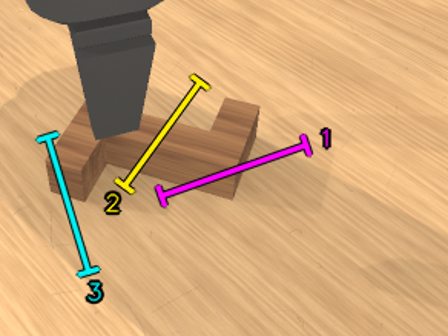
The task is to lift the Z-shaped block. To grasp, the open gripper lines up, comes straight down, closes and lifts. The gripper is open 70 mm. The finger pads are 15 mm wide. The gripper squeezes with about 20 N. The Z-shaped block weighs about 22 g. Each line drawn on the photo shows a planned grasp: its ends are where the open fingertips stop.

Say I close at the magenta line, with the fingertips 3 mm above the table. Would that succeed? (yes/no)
no
